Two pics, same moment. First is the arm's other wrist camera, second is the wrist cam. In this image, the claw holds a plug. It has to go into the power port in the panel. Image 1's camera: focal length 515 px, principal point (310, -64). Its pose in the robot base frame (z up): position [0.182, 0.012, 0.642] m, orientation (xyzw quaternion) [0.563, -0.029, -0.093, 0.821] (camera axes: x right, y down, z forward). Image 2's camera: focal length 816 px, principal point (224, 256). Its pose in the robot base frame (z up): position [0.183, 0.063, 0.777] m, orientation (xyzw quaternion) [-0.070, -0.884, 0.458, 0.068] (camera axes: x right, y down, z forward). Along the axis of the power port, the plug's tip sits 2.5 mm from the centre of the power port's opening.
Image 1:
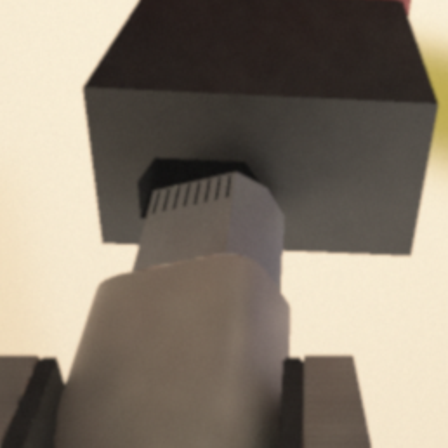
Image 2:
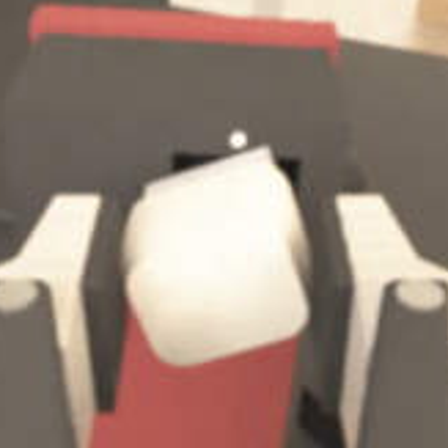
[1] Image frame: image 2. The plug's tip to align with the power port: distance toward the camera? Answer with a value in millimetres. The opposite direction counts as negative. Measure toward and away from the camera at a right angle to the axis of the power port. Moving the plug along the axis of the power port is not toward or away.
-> 0.0

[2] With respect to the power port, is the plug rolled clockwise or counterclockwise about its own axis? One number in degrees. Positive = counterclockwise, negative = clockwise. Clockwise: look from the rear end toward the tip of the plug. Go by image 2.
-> 22.2

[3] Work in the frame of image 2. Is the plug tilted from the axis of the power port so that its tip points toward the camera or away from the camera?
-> Away

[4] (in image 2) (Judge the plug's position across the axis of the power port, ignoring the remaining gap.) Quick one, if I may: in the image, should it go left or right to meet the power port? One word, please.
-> right
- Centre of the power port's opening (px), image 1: (200, 191)
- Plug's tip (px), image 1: (212, 204)
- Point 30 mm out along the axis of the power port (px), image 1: (144, 423)
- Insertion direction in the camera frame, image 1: [0.00, -0.36, 0.93]
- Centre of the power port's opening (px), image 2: (234, 192)
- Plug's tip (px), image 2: (219, 200)
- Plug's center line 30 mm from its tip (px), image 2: (218, 294)
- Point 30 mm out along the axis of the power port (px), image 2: (236, 310)
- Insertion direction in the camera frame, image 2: [0.00, -0.57, 0.82]
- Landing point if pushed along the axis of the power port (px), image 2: (220, 192)
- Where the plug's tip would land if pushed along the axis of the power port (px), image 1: (215, 190)
